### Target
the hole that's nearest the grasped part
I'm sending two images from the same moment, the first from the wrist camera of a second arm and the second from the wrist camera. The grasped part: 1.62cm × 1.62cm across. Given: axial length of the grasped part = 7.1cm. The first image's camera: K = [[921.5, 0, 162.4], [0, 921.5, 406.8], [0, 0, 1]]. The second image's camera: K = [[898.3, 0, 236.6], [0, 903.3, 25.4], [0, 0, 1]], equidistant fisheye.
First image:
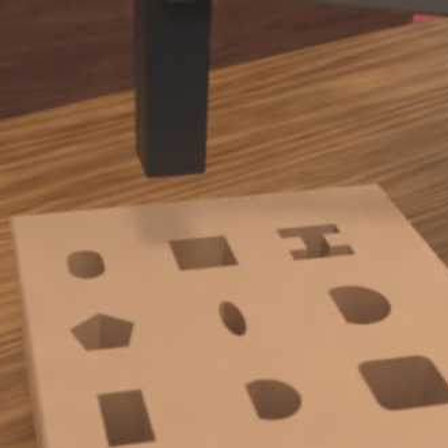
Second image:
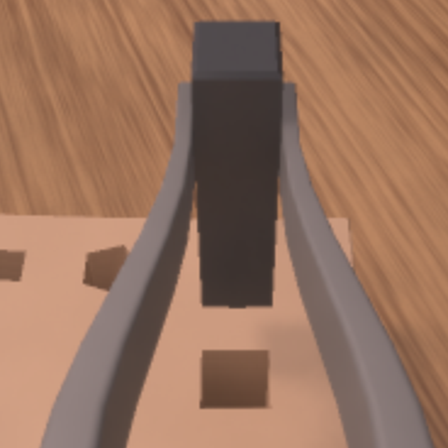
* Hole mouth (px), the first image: (202, 252)
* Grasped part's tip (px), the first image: (169, 164)
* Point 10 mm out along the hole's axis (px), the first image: (203, 222)
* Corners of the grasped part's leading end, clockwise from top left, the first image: (139, 155), (189, 151), (200, 174), (149, 178)
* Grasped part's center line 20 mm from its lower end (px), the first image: (170, 92)
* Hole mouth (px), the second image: (235, 378)
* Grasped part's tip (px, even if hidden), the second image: (237, 282)
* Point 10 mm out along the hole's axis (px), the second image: (235, 358)
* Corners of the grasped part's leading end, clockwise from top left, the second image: (207, 258), (266, 258), (267, 306), (206, 306)
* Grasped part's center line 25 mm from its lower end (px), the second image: (237, 213)
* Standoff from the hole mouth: 28.4 mm
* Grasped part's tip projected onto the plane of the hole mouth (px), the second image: (237, 345)
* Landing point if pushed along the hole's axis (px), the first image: (168, 255)
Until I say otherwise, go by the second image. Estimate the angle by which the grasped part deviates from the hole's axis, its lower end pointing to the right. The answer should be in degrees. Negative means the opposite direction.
0
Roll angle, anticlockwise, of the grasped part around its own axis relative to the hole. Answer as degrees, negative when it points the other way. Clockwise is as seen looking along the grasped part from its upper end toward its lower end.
0
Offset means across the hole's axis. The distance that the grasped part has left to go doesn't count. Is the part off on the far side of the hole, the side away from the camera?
Yes
